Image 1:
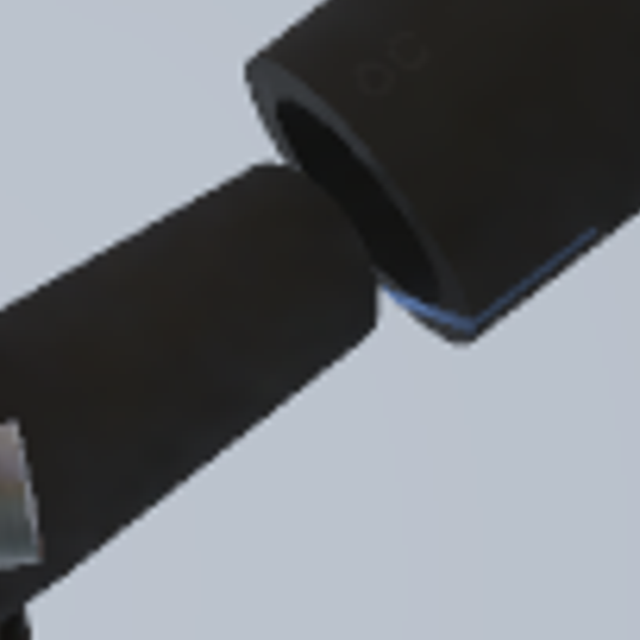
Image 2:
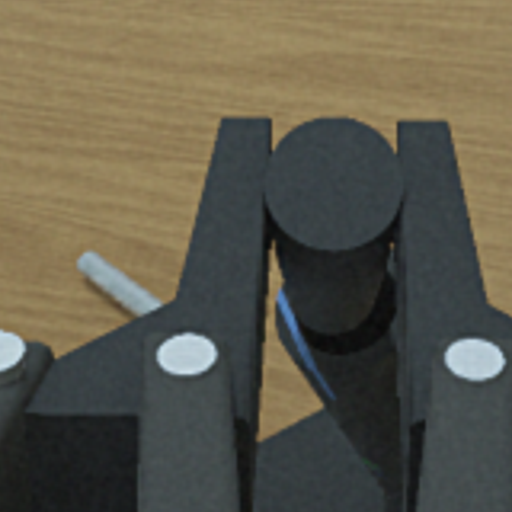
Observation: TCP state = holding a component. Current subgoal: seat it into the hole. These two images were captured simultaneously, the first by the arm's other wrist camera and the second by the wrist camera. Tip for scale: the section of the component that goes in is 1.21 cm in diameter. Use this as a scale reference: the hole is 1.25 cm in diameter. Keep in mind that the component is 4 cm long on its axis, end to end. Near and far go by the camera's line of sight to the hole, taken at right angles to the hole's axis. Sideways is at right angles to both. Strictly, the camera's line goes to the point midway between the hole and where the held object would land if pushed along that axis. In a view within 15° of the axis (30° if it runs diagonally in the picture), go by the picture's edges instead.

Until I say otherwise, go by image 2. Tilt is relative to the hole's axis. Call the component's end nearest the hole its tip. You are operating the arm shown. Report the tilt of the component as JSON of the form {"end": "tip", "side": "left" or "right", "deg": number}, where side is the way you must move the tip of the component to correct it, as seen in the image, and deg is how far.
{"end": "tip", "side": "right", "deg": 8}
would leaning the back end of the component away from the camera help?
yes
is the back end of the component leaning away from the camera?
no
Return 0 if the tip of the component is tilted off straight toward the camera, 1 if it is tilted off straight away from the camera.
1
